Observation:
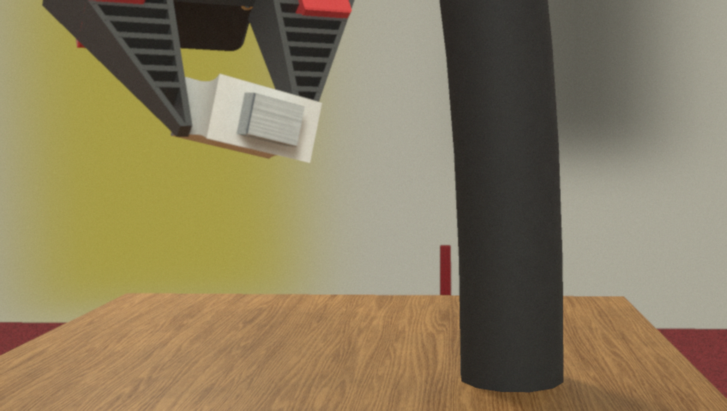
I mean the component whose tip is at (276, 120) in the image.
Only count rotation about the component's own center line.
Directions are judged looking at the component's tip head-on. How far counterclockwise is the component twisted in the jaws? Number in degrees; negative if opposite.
-12
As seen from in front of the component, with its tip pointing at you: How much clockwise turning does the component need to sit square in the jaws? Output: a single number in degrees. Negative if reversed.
-12
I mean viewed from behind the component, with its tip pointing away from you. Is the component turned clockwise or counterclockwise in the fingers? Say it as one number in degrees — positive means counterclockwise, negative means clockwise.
12
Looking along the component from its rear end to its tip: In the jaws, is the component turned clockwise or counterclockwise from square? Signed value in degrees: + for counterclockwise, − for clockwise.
12
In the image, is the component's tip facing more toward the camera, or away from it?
toward
